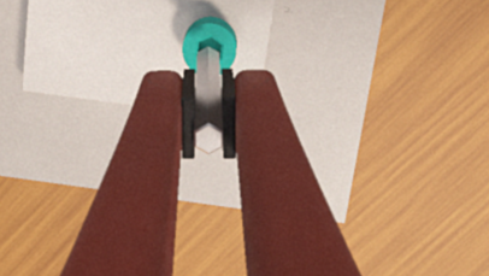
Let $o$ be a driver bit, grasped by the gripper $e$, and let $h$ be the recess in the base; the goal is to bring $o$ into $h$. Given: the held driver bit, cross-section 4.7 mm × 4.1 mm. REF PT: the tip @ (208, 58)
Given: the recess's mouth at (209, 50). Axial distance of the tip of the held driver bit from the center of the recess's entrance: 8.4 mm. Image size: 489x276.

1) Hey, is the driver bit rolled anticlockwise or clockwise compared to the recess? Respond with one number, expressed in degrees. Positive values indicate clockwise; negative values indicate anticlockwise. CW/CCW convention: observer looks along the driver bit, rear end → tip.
-8

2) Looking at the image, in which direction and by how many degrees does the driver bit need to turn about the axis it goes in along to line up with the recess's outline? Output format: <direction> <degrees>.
clockwise 8

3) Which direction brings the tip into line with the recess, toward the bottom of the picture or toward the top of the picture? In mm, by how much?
0.6 mm down
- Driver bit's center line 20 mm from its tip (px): (208, 88)
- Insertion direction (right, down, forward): [0.08, -0.28, 0.96]
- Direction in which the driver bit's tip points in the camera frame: [0.05, -0.28, 0.96]
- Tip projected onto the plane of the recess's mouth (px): (209, 47)
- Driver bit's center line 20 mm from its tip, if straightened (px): (203, 88)
